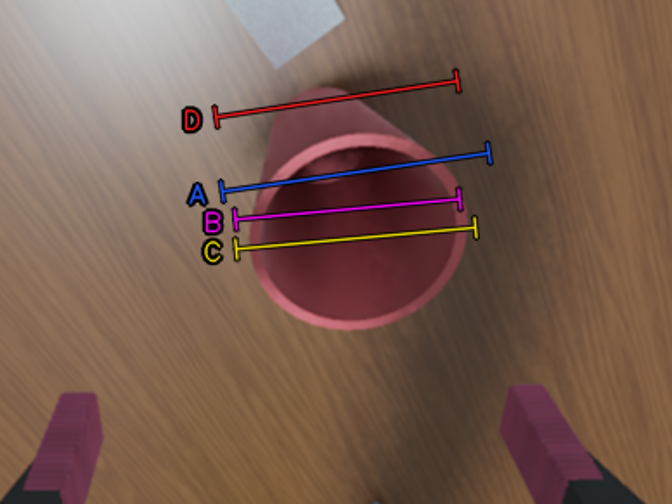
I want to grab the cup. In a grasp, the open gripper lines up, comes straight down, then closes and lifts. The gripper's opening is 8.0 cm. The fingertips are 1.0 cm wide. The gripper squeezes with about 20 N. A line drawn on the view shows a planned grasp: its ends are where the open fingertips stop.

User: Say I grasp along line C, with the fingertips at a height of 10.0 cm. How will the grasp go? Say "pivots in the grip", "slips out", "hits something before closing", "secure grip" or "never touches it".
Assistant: secure grip
